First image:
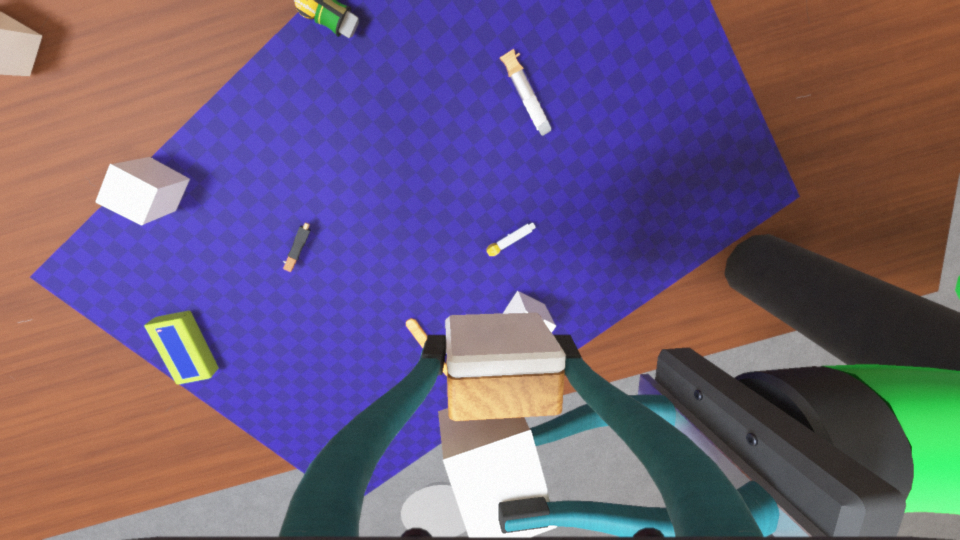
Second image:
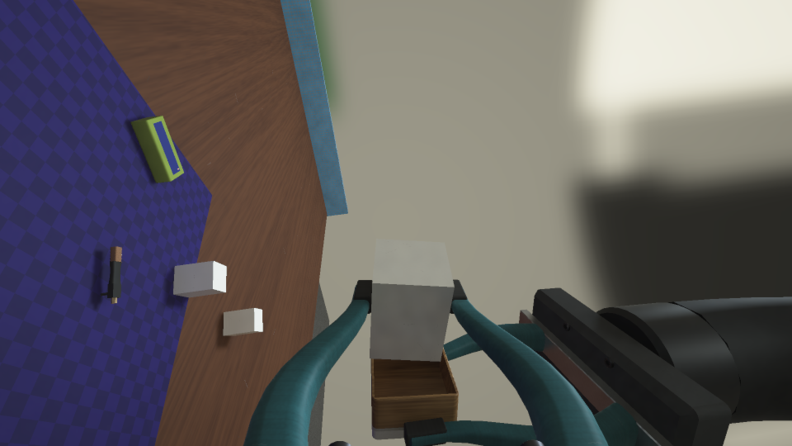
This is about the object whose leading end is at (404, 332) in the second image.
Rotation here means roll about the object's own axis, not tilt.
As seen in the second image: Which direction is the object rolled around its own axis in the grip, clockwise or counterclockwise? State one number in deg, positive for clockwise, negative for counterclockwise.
0.4

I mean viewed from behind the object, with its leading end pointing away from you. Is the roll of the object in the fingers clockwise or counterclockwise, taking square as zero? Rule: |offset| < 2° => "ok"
ok

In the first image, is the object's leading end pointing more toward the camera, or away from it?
Toward
